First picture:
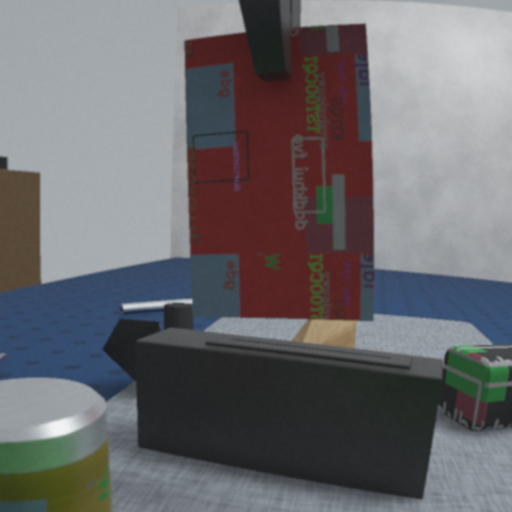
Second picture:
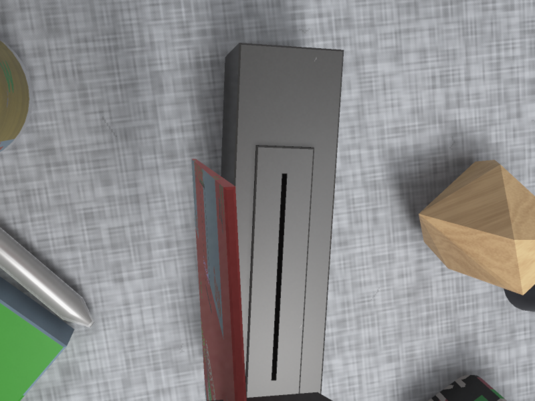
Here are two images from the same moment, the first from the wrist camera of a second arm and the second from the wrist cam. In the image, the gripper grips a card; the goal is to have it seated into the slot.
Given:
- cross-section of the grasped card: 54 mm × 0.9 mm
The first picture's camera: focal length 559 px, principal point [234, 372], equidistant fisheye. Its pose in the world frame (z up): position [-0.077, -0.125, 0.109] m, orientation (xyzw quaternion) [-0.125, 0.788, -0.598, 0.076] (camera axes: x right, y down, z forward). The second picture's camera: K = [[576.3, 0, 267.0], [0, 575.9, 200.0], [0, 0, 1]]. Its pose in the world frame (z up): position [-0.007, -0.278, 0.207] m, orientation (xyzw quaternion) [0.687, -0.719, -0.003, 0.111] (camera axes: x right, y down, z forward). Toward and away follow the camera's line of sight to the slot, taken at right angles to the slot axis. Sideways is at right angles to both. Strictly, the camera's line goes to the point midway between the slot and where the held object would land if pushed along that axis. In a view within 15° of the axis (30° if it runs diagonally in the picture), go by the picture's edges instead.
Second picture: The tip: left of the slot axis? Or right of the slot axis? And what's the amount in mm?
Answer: Left, 17.3 mm

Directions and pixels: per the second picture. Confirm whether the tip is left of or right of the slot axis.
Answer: Left

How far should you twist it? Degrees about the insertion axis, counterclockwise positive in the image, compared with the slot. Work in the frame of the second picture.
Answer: -5

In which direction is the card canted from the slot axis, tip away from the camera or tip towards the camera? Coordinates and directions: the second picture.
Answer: Away

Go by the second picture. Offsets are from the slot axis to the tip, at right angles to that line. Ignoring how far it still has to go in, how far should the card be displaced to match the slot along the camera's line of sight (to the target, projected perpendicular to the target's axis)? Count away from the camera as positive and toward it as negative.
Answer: +11.8 mm
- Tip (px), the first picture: [280, 318]
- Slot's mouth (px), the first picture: [308, 348]
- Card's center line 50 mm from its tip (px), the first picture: [276, 146]
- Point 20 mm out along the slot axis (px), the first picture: [312, 287]
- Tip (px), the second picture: [200, 278]
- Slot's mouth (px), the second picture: [279, 279]
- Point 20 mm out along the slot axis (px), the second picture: [295, 306]
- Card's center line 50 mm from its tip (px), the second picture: [215, 359]
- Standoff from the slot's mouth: 12.6 mm
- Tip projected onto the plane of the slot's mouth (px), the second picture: [198, 263]
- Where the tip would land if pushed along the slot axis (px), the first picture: [278, 360]

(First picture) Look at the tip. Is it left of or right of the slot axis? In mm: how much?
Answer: Left, 9.2 mm
